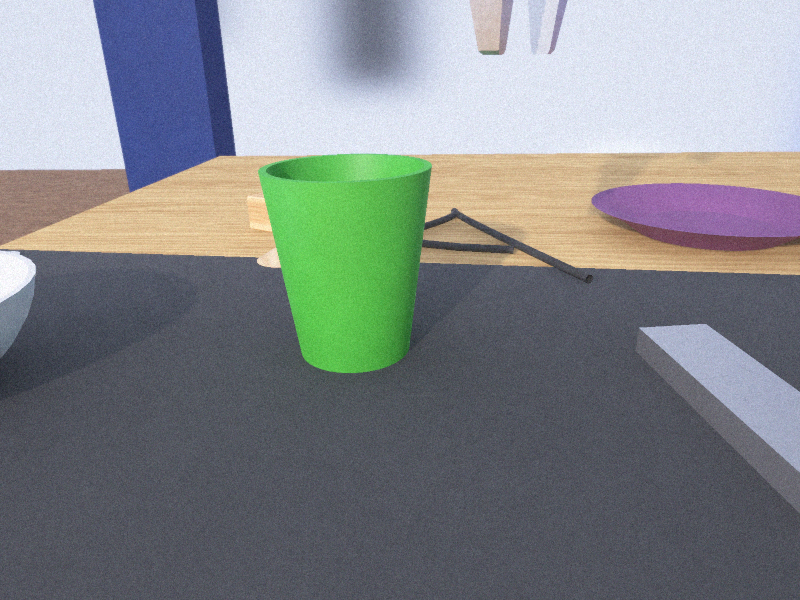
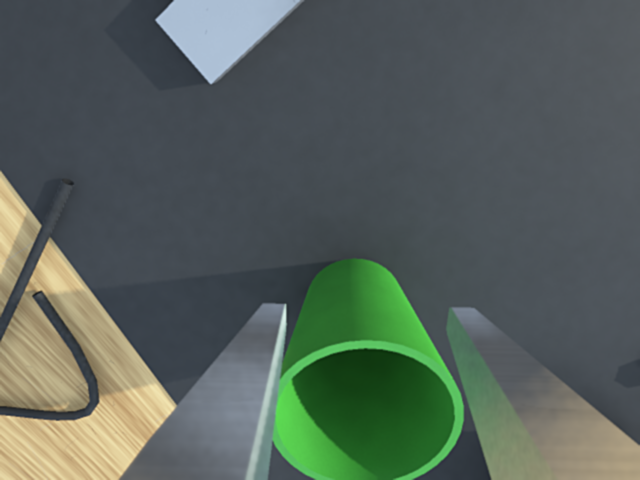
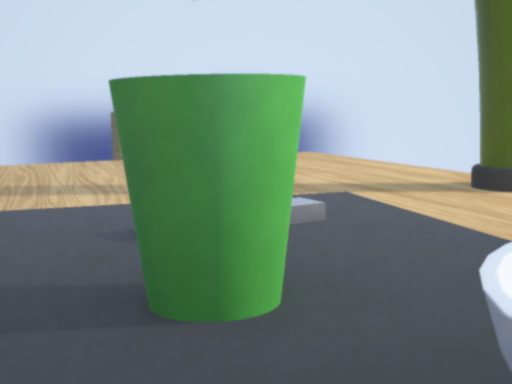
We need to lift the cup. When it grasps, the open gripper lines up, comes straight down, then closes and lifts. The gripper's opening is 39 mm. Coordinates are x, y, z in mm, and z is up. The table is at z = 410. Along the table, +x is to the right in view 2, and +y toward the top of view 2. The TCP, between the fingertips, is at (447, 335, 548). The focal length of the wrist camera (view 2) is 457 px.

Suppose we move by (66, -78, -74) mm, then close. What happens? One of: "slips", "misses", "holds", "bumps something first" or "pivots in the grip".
bumps something first

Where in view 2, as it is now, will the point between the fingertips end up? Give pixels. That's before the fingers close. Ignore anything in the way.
(492, 372)

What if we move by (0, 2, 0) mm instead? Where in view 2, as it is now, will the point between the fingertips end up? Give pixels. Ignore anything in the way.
(367, 308)

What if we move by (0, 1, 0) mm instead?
(366, 314)

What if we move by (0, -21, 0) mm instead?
(363, 385)

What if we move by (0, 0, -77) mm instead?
(352, 207)

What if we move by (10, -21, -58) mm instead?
(380, 277)

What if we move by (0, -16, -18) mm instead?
(360, 327)

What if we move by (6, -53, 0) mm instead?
(380, 471)
